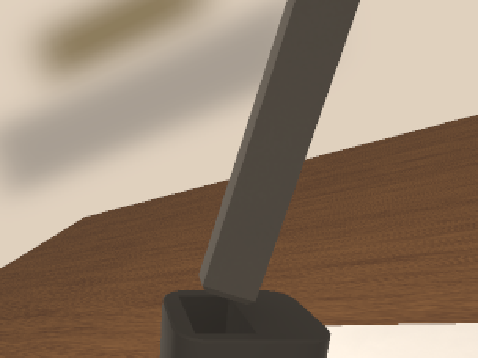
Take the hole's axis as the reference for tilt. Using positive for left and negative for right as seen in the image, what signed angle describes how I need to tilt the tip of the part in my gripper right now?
-13°
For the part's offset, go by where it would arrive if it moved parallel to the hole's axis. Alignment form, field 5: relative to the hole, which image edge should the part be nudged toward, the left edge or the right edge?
Left edge
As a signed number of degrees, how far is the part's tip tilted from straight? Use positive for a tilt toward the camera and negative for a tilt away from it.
+13°
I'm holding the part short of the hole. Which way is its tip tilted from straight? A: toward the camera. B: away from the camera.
A
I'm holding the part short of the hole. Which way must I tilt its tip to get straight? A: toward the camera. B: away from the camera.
B
